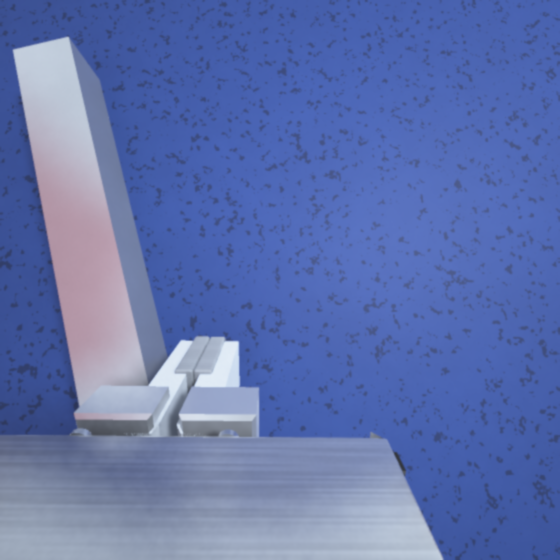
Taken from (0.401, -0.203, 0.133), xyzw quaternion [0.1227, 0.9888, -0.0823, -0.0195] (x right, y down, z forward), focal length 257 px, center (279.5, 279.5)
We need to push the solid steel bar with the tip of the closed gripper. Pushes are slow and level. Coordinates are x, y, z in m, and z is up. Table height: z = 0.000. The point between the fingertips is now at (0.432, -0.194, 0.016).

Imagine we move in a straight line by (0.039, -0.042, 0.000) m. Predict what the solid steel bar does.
It slides, and turns clockwise by about 15° (seen from above).

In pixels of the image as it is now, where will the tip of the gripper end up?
(108, 290)

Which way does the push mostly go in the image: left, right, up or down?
left

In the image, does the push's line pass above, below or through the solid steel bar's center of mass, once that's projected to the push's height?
Below it

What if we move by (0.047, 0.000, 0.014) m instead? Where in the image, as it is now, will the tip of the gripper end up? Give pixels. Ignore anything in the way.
(78, 399)

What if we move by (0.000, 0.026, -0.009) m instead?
(228, 414)

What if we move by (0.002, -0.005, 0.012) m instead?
(197, 355)

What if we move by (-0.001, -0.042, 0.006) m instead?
(190, 266)
